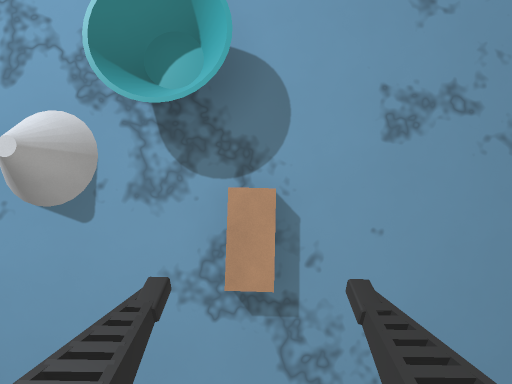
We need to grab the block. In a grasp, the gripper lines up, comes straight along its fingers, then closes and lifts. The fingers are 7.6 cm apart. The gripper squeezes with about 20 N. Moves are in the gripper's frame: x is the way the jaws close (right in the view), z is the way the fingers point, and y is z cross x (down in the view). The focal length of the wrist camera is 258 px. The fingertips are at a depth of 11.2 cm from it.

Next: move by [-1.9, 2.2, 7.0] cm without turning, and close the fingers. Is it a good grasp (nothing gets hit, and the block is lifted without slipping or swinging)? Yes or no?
Yes

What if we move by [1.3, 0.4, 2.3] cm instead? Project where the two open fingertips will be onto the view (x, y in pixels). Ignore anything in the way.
[210, 256] and [356, 258]

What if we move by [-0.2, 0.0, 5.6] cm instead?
[195, 216] and [316, 217]

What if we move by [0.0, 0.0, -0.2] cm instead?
[169, 286] and [347, 289]

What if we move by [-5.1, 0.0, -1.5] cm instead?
[27, 310] and [223, 312]

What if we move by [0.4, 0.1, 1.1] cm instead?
[186, 269] and [346, 271]

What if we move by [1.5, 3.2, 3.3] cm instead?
[220, 282] and [346, 283]

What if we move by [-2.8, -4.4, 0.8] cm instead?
[90, 182] and [284, 183]
